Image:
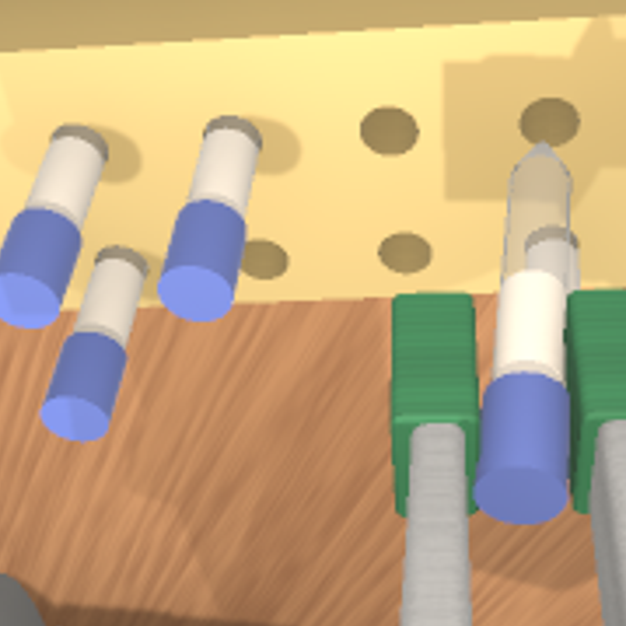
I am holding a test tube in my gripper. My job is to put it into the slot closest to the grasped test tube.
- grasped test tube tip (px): (542, 148)
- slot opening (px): (549, 123)
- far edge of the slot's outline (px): (550, 147)
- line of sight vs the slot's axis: 35°
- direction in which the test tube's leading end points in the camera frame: [0.10, -0.74, 0.66]
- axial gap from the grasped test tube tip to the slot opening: 12 mm
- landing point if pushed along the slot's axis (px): (540, 103)
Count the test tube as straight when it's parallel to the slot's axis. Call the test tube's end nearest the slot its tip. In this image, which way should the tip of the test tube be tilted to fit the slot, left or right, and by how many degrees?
Left, 4 degrees
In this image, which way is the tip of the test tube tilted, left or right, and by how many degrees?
Right, 4 degrees
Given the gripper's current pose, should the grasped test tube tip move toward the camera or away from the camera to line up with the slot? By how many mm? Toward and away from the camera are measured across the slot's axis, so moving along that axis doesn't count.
away, 4 mm
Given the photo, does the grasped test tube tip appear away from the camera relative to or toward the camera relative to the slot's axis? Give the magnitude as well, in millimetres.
toward, 4 mm
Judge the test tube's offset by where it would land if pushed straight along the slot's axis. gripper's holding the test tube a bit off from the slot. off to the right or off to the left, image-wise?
to the left
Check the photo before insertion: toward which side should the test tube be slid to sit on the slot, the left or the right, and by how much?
The right, 1 mm
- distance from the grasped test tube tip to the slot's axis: 4 mm
